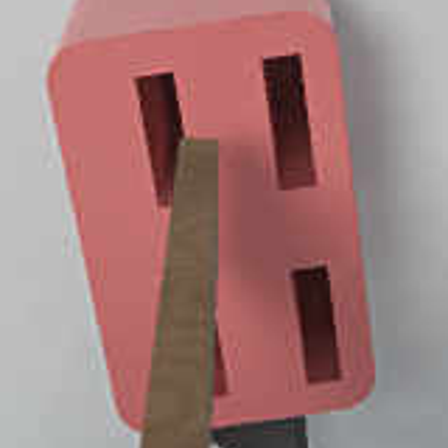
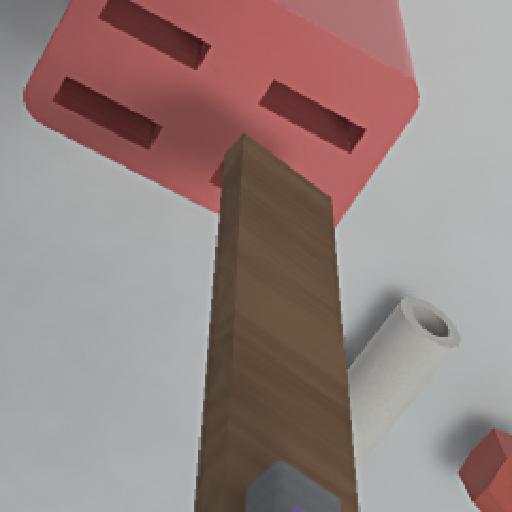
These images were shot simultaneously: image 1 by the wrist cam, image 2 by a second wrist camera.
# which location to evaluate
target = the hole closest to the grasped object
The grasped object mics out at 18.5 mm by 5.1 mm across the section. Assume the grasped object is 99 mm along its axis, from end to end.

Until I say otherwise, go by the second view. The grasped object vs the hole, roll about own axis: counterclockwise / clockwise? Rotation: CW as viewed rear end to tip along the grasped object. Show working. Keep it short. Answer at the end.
Across its tip, its midline runs from (233, 143) to (321, 207)
Matched to the hole, that would run from (228, 150) to (327, 200)
So it's rolled about 10° clockwise
Answer: Clockwise
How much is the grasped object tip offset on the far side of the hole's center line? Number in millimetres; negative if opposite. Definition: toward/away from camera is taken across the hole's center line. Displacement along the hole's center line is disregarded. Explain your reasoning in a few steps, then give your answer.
The second view: tip at (278, 175), hole at (312, 117)
The first view: tip at (199, 207), hole at (165, 141)
Let g be the gap along the axis, d the offset away from the second view's camera, and s the offset to the right in the second view
s ≈ -5.7 mm
In the second view it looks 9.4 mm out along the axis: 0.41 g + 0.91 d + 0.03 s = 9.4
In the first view it looks 7.7 mm out along the axis: 0.29 g - 0.7 d - 0.65 s = 7.7
Solving: g = 18.8 mm, d = 2.1 mm
Answer: 2.1
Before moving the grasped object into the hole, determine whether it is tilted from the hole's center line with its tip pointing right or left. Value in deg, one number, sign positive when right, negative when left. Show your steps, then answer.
Tip at (278, 175)
50 mm back along its center line: (279, 364)
If it were straight, that would be at (270, 360)
The difference has a component of 8.7 px right
At about 8.04 px/mm, that's 8.7 / 8.04 = 1.1 mm
Its rear end leans asin(1.1 / 50) = 1° that way, so its tip points left
Answer: -1
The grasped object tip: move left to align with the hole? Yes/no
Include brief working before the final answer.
Tip at (278, 175), hole at (312, 117)
Gap along the axis ≈ 18.8 mm
Pushed straight in, it lands at (280, 127)
Its miss has a component of 32.3 px left
Scale that way ≈ 5.67 px/mm
Offset = 32.3 / 5.67 = 5.7 mm
Answer: No
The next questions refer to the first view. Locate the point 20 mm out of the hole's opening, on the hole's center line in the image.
(160, 186)
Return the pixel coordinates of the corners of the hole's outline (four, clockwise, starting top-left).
(134, 77), (173, 71), (196, 203), (158, 208)
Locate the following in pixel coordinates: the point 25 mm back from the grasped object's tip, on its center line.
(194, 271)
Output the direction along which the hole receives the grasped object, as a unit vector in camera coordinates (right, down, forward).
[-0.03, -0.53, 0.85]
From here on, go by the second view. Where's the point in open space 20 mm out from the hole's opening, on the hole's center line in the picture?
(313, 168)
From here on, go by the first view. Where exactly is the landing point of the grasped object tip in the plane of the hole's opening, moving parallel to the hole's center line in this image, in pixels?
(202, 164)
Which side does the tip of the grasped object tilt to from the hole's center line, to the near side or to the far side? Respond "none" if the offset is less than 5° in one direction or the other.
none
